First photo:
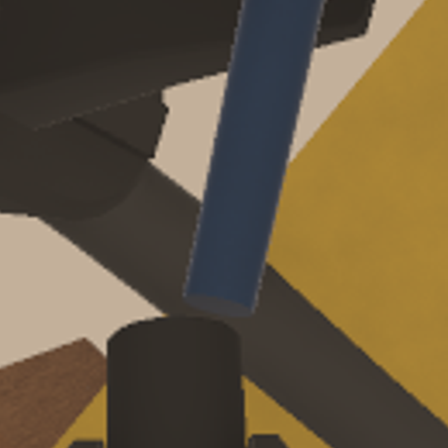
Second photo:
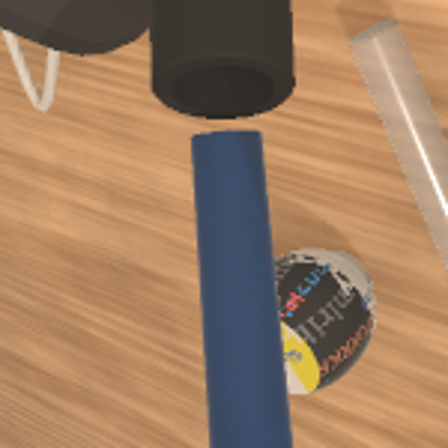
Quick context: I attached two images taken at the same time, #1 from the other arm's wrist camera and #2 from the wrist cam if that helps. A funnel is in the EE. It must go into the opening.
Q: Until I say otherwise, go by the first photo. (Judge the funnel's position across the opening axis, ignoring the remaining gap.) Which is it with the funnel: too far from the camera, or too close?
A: Too close to the camera, 4.5 mm.
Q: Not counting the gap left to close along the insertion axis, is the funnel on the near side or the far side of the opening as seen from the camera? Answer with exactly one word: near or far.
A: near
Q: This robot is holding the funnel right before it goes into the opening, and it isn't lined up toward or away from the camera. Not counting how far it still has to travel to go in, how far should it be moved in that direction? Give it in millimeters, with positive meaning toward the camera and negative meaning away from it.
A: -4.5 mm
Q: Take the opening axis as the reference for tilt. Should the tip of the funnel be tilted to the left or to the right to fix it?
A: The tip should be tilted to the right.
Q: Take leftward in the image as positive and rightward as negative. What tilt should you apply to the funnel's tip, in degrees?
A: -14°
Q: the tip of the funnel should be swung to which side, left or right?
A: right
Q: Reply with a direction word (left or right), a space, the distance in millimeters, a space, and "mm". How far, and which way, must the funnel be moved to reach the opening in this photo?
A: left 5.2 mm
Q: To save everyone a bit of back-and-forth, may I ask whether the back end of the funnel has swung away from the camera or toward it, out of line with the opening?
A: Toward
